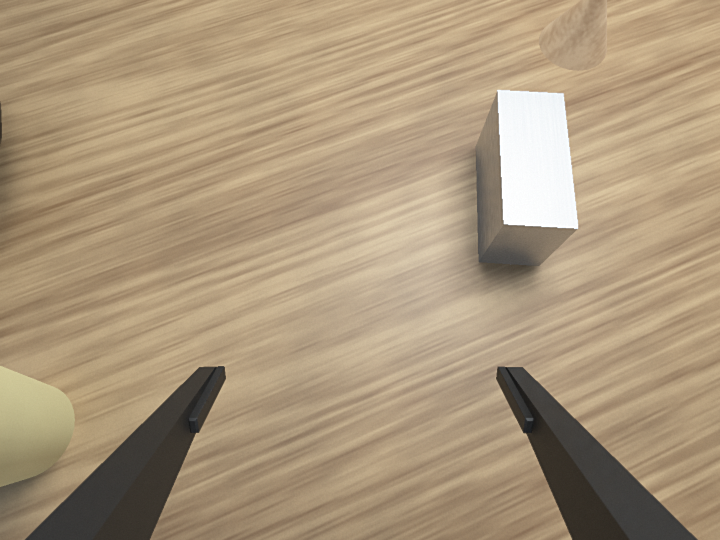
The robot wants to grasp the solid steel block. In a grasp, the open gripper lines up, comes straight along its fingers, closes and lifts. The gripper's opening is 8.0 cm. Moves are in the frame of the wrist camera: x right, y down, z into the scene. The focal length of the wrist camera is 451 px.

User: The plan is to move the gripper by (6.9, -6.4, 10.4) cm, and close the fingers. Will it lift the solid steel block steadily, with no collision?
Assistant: No
